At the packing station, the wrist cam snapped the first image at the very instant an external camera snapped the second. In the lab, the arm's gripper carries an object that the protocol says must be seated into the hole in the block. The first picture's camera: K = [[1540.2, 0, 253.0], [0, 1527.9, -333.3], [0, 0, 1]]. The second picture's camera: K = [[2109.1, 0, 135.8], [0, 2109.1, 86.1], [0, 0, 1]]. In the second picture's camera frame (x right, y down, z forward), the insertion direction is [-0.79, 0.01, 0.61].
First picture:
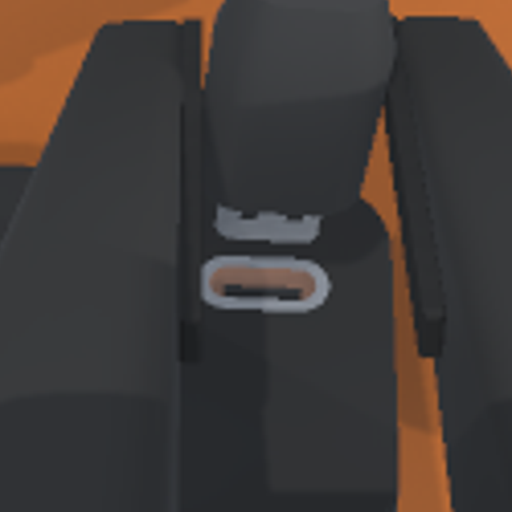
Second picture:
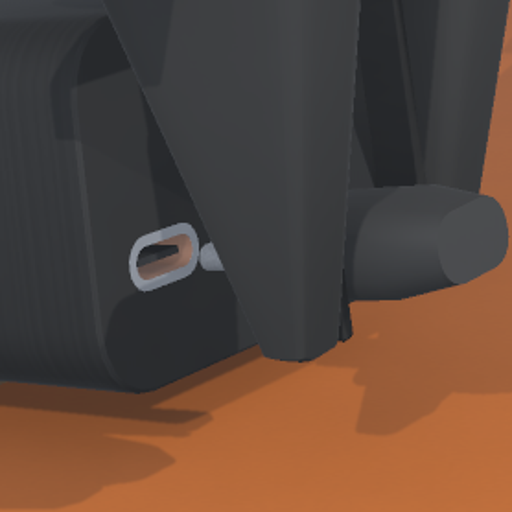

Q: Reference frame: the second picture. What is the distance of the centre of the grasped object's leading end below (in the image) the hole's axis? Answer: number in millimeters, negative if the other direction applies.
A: -1
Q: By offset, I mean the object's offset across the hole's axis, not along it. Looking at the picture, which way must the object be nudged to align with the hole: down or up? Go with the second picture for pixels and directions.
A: Down
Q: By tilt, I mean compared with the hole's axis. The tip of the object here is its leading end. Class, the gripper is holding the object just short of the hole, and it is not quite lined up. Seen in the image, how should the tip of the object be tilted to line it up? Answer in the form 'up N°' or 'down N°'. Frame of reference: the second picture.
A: up 3°
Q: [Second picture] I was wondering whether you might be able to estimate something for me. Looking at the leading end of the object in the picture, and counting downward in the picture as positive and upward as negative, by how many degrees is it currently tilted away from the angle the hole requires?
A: +3°
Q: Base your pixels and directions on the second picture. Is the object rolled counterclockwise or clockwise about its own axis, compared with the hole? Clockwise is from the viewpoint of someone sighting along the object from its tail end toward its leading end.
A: Counterclockwise
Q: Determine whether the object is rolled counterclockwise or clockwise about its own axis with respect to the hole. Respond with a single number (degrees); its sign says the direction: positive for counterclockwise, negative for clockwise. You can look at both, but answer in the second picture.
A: 5
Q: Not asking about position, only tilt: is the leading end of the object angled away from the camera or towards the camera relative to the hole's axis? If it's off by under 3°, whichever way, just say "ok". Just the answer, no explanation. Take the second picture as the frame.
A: Away
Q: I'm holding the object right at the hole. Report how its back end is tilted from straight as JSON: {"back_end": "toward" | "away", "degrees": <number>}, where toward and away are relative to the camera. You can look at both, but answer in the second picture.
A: {"back_end": "toward", "degrees": 8}
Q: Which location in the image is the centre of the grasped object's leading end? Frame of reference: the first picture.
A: [266, 229]
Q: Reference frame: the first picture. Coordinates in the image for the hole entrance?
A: [262, 283]
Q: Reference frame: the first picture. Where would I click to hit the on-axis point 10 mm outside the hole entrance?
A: [264, 198]
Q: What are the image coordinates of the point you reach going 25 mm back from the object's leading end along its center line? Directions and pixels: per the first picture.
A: [309, 11]
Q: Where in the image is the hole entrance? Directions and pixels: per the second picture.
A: [164, 256]
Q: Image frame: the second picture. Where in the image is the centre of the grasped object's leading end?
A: [226, 248]
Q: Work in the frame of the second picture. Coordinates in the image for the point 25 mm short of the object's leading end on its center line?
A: [440, 240]
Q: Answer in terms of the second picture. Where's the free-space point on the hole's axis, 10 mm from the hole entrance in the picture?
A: [250, 260]
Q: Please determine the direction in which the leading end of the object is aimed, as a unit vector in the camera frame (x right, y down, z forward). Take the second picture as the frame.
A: [-0.70, 0.08, 0.71]
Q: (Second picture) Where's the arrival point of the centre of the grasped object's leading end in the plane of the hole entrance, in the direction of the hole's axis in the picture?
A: [162, 245]
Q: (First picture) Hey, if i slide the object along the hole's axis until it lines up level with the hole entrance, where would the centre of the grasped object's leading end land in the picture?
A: [264, 294]
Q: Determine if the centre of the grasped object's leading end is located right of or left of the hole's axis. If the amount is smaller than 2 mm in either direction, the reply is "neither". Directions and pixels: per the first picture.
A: neither
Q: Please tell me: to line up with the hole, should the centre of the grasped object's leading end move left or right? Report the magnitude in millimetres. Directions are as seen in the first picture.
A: 0 mm
